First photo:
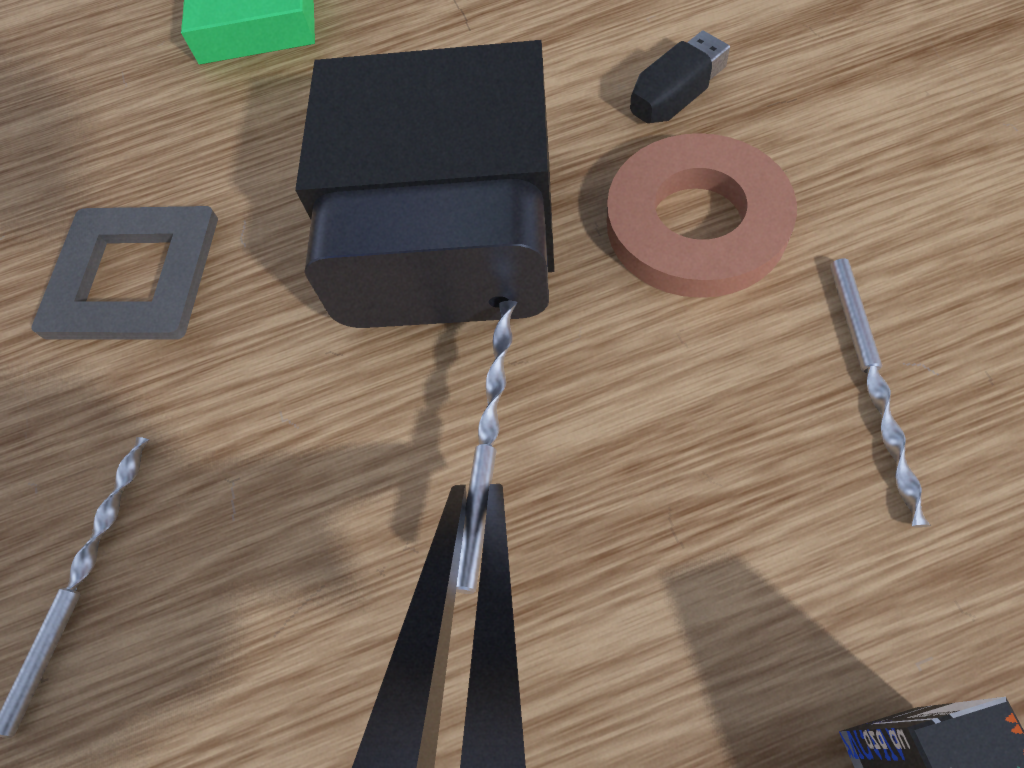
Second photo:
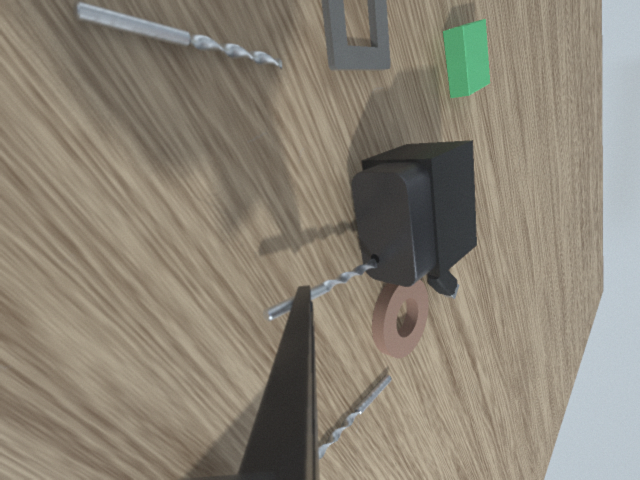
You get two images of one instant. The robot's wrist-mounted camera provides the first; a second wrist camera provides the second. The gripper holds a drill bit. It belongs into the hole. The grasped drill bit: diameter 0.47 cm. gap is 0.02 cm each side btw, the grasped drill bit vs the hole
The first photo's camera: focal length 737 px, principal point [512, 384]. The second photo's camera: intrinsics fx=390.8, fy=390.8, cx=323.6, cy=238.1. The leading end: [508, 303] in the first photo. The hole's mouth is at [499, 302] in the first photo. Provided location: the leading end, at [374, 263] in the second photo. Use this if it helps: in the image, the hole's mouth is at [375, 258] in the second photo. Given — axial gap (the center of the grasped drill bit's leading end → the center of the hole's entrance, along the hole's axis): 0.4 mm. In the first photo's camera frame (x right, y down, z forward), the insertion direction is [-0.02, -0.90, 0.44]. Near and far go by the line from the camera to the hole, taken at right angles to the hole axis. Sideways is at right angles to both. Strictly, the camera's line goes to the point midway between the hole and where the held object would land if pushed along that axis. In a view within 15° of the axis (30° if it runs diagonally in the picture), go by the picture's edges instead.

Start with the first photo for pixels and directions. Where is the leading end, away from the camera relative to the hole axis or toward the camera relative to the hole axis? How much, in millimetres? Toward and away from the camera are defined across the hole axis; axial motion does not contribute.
0.1 mm toward
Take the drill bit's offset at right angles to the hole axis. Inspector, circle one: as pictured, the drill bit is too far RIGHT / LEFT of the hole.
Right
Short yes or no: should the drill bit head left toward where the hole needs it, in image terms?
Yes
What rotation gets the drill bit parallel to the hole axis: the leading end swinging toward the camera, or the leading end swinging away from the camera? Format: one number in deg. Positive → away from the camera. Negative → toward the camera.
-1.8
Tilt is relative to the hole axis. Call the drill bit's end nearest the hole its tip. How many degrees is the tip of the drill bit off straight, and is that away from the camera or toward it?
1.8°, away from the camera
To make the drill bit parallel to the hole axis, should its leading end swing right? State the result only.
No
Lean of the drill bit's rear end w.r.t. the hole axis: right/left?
Left
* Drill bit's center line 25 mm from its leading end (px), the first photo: [494, 395]
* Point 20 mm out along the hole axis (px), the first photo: [499, 376]
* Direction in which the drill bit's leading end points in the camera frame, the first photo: [0.12, -0.87, 0.47]
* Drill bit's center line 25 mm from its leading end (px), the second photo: [342, 278]
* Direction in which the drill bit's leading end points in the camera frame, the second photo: [0.66, -0.23, 0.72]
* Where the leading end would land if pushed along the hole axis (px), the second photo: [375, 262]
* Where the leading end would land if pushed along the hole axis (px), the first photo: [508, 301]
